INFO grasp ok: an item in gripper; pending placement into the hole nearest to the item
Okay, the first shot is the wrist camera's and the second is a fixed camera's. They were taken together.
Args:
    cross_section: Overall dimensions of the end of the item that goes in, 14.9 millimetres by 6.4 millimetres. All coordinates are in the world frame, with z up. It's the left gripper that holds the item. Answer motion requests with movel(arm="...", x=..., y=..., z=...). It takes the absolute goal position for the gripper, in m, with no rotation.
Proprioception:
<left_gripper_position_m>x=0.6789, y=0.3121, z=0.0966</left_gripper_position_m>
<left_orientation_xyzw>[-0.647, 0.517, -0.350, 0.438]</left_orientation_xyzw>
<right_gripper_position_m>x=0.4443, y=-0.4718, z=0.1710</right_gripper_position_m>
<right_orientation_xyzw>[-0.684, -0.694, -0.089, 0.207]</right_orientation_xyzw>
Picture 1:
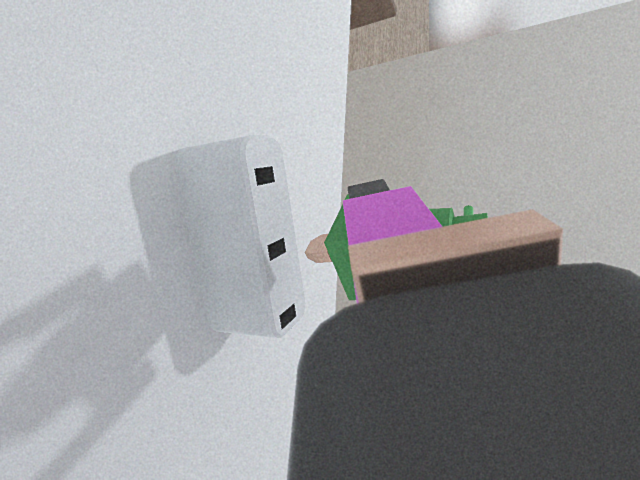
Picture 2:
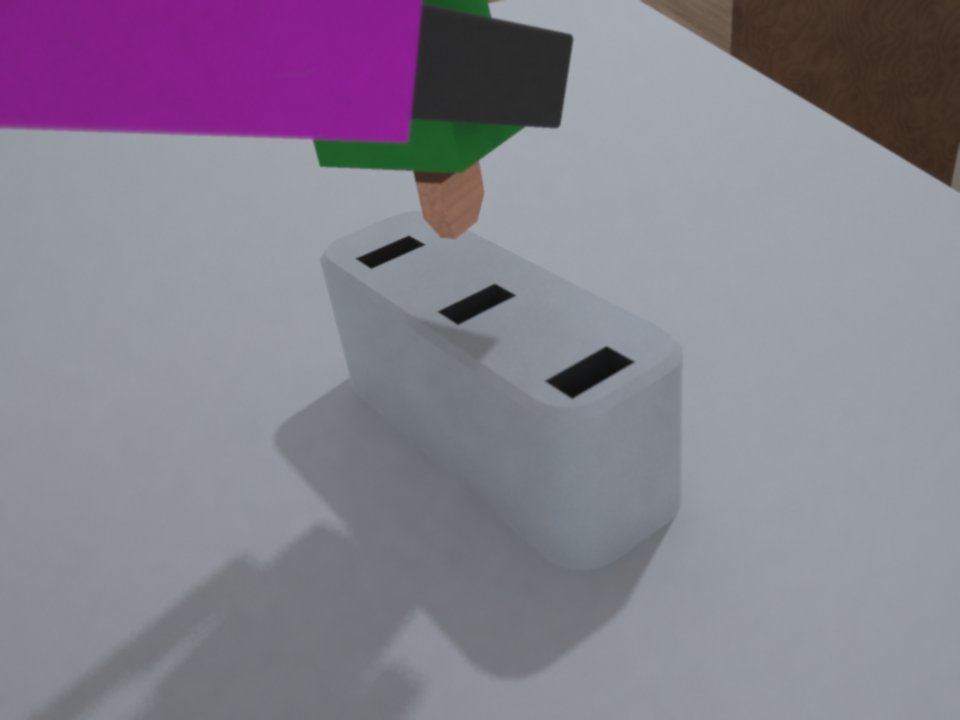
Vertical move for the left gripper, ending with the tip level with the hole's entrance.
movel(arm="left", x=0.6789, y=0.3121, z=0.0767)
